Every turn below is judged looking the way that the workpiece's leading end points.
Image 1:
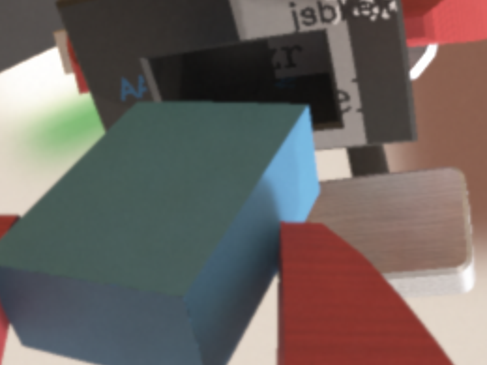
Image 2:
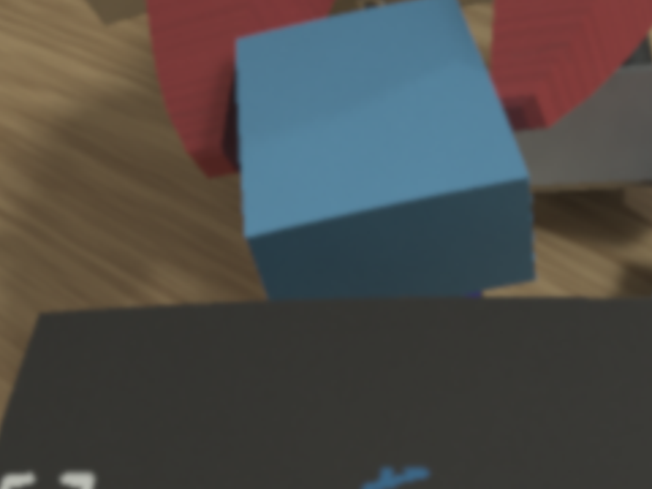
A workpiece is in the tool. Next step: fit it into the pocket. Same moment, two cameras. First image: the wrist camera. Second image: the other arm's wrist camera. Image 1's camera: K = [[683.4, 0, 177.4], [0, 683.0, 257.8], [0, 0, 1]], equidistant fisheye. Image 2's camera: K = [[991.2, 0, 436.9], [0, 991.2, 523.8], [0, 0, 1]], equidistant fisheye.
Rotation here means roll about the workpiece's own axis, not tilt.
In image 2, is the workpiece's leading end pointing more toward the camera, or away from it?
toward

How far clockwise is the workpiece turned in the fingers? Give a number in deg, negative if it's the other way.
-12
